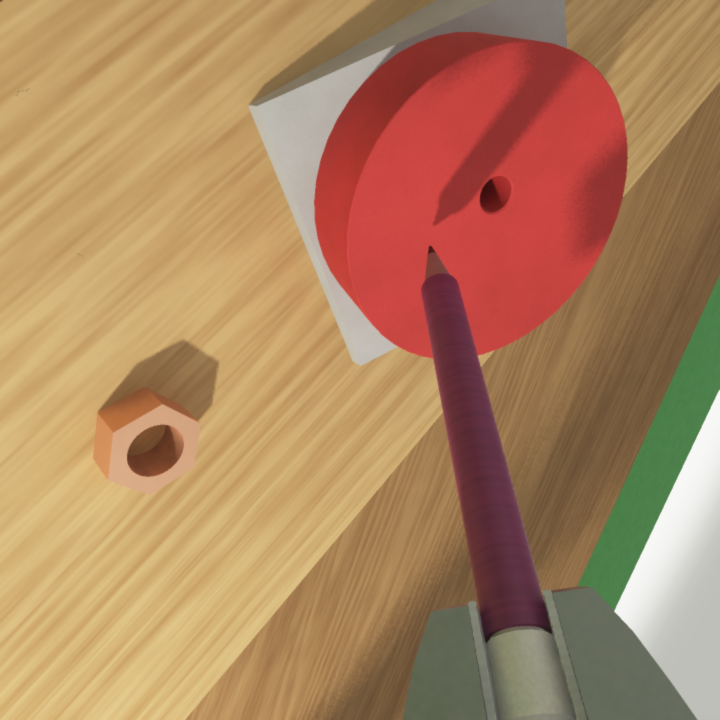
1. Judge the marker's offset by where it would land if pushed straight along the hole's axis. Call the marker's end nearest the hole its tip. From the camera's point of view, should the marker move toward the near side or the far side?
Toward the far side.

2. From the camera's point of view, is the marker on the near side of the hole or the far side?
The near side.

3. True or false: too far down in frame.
True

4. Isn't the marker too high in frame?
No

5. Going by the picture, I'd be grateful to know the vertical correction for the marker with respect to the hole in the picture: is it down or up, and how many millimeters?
Up, 27 mm

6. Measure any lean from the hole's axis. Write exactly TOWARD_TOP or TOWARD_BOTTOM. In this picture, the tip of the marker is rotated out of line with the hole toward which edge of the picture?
TOWARD_TOP

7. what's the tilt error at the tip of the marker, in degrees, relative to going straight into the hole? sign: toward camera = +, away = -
-12°

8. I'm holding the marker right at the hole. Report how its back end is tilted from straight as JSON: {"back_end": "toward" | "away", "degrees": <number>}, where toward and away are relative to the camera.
{"back_end": "toward", "degrees": 12}

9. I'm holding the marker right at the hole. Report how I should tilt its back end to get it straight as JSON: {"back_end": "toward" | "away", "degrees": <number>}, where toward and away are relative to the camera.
{"back_end": "away", "degrees": 12}
